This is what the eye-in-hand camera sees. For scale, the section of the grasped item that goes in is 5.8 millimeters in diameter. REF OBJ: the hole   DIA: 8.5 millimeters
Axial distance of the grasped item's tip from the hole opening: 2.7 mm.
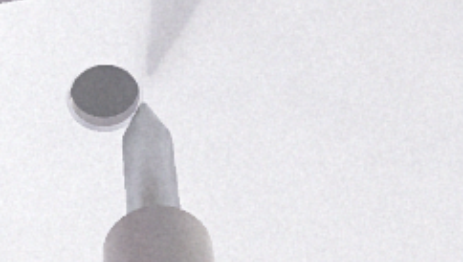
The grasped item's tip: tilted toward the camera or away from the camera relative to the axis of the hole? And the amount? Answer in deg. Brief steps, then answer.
If it were straight, the grasped item would be seen about 29° from end-on
It's seen about 29° from end-on
Its tail end leans 29 - 29 = 0°
So: 0 degrees
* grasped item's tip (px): (143, 105)
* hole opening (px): (104, 97)
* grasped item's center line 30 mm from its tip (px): (157, 246)
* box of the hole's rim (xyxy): [70, 66, 139, 128]
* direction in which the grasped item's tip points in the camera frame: [-0.04, -0.35, 0.94]
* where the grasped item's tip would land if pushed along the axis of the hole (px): (142, 94)
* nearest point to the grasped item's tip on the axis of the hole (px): (105, 108)
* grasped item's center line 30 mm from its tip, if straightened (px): (157, 246)
